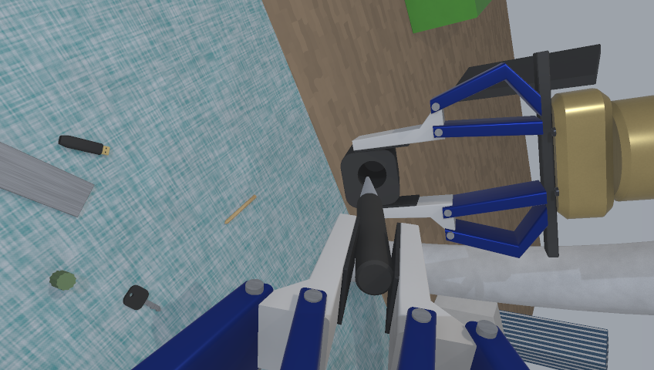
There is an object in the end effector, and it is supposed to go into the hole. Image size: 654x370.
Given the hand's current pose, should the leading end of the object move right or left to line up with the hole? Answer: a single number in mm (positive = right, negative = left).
2

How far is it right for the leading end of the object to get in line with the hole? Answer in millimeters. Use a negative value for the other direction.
2

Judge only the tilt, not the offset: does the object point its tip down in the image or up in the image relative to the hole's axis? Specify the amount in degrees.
1 deg up

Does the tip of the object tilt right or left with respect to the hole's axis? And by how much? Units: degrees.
5 deg left

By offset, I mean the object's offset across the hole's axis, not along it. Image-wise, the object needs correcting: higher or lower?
Lower

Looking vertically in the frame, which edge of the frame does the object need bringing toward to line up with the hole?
The bottom edge
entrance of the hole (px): [372, 175]
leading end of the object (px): [367, 178]
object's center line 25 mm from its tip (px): [368, 189]
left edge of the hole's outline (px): [357, 174]
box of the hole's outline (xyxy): [357, 160, 386, 188]
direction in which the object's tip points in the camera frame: [0.08, -0.27, 0.96]

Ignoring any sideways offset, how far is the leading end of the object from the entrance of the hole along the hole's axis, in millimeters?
Hard to tell when looking along the axis: about 2 to 29 mm. A side view would help.
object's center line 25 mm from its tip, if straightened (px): [364, 188]
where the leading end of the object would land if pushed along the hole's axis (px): [369, 172]
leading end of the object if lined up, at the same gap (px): [370, 181]
